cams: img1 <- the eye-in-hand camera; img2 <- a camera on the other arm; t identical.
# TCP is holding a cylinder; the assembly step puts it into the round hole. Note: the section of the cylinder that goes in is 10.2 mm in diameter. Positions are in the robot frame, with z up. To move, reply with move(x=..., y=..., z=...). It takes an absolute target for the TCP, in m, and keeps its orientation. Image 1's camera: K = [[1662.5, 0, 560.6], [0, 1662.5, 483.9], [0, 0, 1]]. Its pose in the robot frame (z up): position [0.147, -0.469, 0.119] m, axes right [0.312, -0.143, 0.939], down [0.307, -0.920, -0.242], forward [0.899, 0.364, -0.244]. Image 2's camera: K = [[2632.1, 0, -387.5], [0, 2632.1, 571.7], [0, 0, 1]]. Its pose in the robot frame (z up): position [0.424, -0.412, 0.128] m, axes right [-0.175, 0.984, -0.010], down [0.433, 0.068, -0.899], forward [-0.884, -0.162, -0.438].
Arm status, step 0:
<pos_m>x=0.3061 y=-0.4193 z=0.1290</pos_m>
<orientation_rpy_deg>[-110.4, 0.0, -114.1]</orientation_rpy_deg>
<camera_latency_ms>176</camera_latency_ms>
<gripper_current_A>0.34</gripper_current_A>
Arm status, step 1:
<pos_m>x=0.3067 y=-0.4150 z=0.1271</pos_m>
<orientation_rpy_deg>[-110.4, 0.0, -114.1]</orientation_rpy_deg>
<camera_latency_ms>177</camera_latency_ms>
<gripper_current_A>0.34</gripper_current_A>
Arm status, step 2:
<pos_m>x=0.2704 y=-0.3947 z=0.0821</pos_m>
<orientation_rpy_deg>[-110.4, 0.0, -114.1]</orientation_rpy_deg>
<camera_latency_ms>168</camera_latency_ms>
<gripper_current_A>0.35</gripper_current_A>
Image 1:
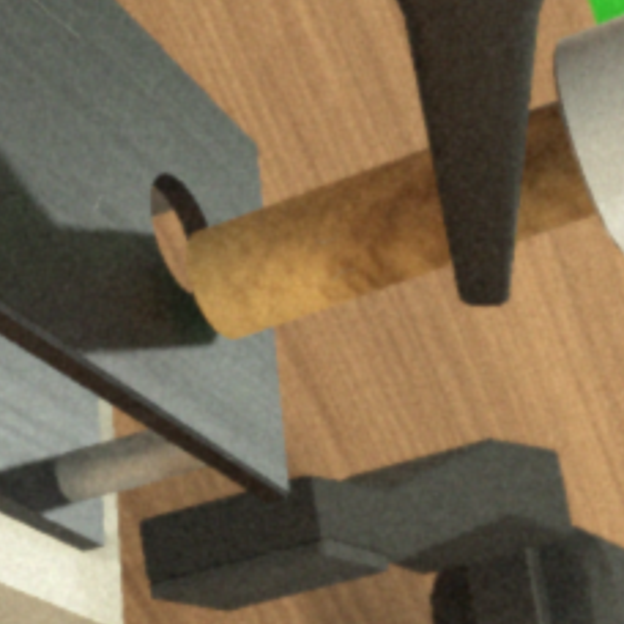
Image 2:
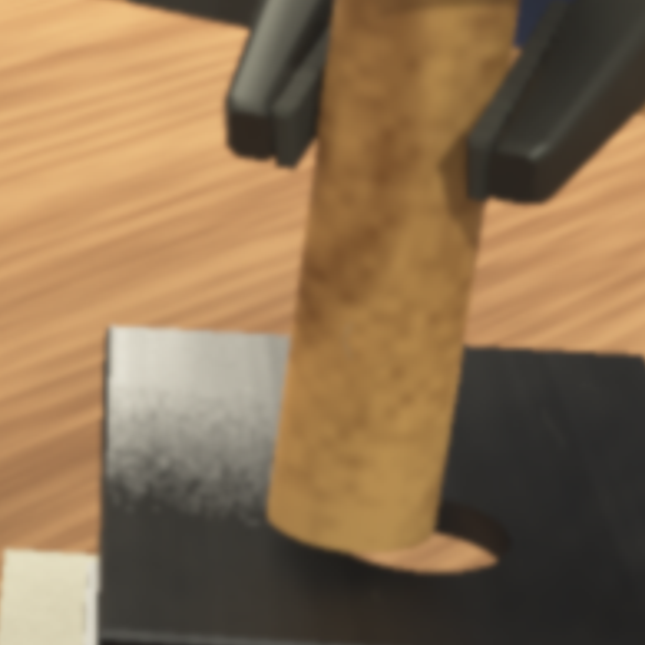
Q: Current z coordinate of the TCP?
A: 0.0821 m
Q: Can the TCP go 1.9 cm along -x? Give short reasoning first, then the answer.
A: Now at x=0.2704 y=-0.3947 z=0.0821
Move by x=-0.0190 y=0.0000 z=0.0000
x: 0.2704 - 0.0190 = 0.2514
y: -0.3947 + 0.0000 = -0.3947
z: 0.0821 + 0.0000 = 0.0821
So: move(x=0.2514, y=-0.3947, z=0.0821)
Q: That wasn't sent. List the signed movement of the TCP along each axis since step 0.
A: x=-0.0357 y=0.0246 z=-0.0469
